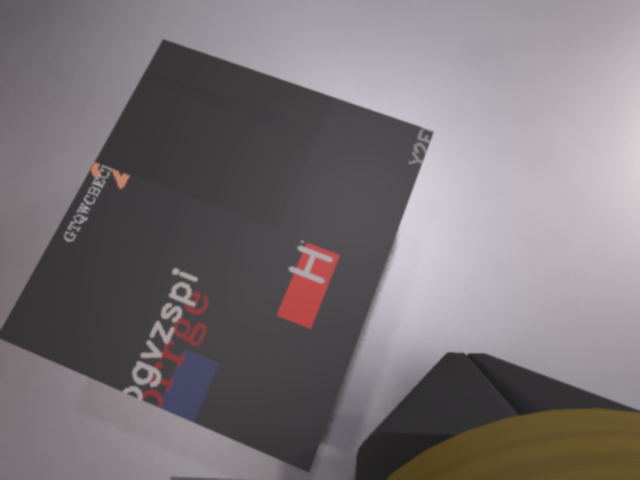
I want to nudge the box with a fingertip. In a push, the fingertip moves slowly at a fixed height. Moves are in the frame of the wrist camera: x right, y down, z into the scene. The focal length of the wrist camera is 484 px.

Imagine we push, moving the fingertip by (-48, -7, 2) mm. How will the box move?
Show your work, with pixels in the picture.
The push goes from (463, 371) to (277, 343).
In the picture, it goes mostly left.
The center of mass is at (244, 254). Projected to the push's height, it's at (247, 259).
The push's line passes below the center of mass.
Pushing left, below the center of mass, turns it clockwise.
Answer: It slides, and turns clockwise by about 30° (seen from above).

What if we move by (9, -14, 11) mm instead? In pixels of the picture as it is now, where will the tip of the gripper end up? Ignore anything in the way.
(481, 308)

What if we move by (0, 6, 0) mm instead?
(463, 395)

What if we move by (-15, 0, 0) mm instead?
(402, 371)
